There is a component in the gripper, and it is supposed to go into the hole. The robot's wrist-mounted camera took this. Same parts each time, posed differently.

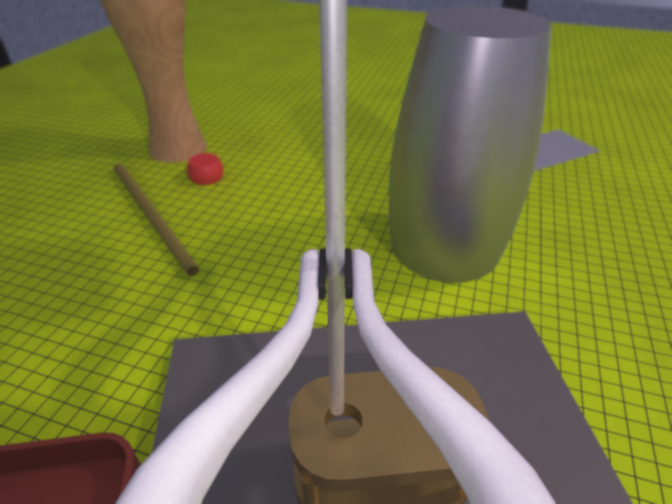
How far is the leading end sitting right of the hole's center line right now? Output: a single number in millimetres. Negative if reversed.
-2.1

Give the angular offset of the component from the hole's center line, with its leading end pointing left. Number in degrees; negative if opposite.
0

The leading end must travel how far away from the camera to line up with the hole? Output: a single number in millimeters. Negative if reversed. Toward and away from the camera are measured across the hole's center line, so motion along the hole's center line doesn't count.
0.9

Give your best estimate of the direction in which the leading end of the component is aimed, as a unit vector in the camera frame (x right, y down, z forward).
[0.01, 0.78, 0.63]

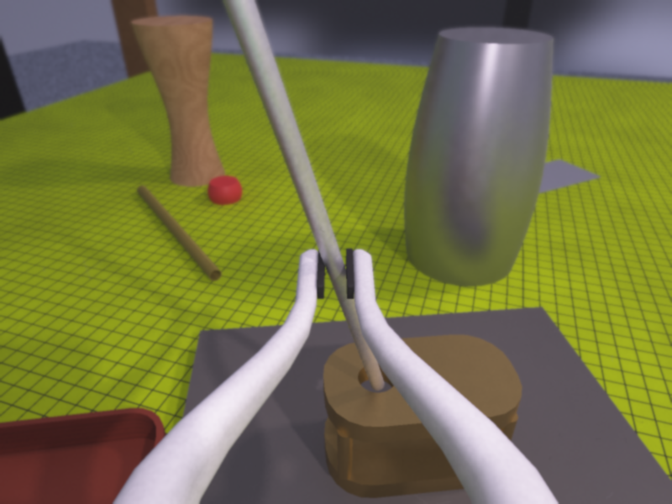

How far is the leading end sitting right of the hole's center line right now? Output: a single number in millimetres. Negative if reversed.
0.5

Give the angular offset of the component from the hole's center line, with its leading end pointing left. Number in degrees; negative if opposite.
-11

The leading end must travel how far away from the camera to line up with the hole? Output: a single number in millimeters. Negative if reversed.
3.6

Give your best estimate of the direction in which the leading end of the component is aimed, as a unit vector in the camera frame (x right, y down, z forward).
[0.23, 0.66, 0.72]

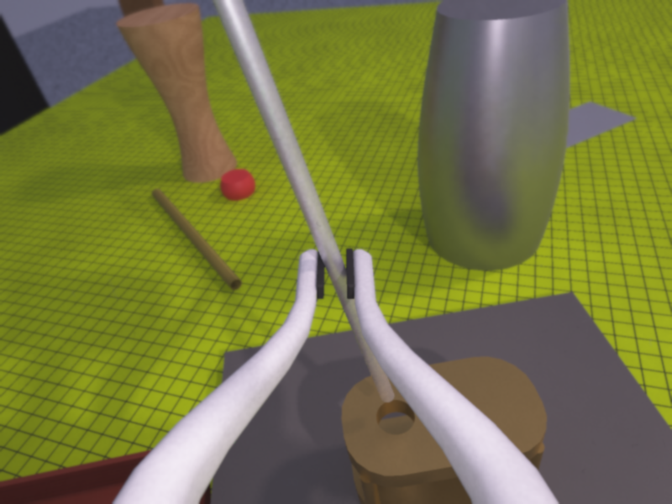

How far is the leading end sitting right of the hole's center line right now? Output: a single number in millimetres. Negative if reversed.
-1.9

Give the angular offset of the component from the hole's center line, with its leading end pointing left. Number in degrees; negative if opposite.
-8

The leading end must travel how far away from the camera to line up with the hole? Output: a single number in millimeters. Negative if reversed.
-1.1

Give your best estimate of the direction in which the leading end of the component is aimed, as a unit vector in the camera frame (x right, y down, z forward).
[0.27, 0.71, 0.65]

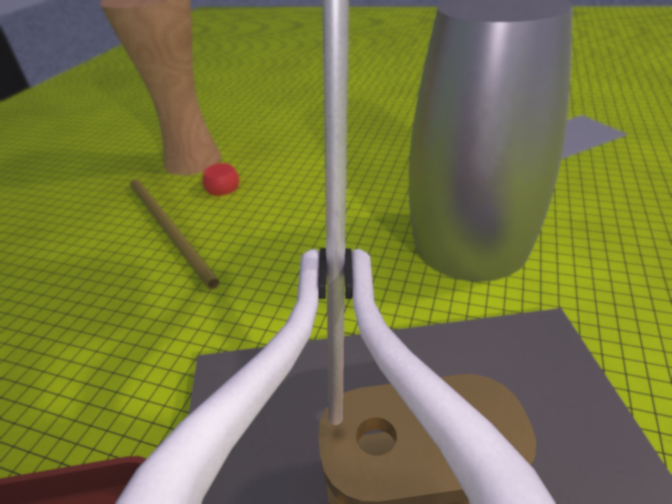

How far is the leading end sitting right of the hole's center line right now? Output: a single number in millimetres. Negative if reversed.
-12.1

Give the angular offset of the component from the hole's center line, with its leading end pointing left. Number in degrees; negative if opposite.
4

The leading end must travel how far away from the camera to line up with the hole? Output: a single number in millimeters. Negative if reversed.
-4.2

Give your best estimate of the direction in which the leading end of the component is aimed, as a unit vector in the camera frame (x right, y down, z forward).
[0.00, 0.81, 0.58]

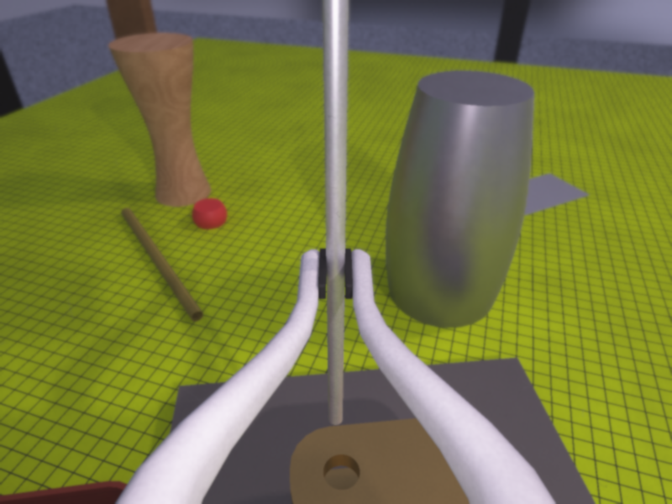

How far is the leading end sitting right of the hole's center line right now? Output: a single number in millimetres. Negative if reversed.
-2.1

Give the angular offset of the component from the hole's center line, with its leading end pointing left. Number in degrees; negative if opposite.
0

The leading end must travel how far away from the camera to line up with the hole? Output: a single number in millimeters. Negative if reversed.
-0.7

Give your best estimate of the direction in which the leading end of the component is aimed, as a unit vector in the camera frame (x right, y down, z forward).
[0.00, 0.81, 0.58]
